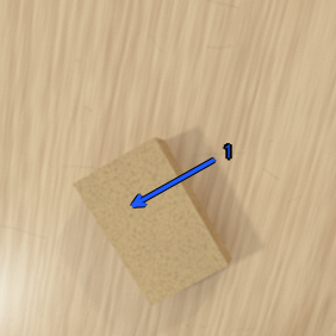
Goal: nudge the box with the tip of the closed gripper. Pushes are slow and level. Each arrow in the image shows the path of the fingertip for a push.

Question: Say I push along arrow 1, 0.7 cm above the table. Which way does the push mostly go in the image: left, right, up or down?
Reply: left

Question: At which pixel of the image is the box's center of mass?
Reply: (157, 223)

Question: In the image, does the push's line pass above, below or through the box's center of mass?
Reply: Above it

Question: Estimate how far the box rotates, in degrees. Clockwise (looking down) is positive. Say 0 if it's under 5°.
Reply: -40
